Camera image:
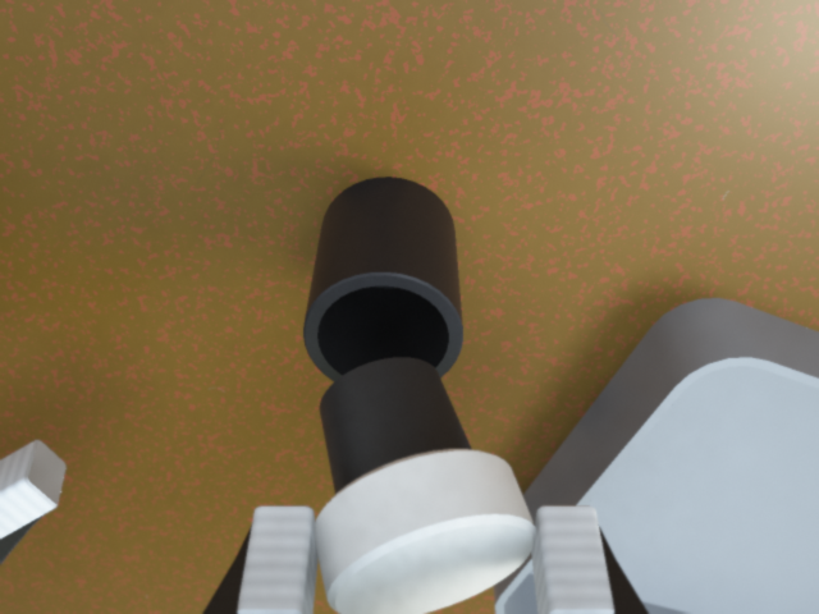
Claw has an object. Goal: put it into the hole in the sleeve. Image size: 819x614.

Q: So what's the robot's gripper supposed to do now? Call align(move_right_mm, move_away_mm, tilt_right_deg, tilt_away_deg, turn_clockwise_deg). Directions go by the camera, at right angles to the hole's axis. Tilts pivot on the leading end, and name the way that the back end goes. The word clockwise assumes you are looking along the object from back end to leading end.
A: align(0.0, -5.3, -17, -12, 0)
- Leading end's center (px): x=380, y=396
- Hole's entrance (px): x=383, y=339
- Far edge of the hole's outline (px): x=381, y=387
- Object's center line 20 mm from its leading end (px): x=410, y=491
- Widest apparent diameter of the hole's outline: 131 px
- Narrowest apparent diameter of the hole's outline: 101 px
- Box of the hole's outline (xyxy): [317, 286, 448, 386]
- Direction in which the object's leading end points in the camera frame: [-0.28, -0.73, 0.62]
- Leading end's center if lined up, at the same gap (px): x=381, y=375
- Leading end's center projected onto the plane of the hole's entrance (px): x=382, y=359
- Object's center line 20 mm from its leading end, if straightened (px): x=376, y=481
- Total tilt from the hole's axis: 21°
